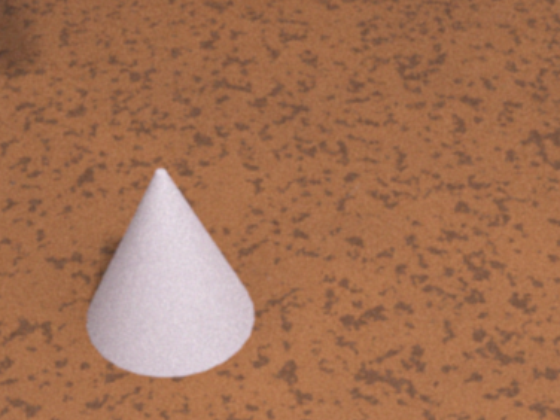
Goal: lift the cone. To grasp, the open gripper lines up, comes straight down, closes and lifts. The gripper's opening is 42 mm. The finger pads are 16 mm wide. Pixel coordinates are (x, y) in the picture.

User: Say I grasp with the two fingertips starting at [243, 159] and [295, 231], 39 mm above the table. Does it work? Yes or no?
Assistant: No
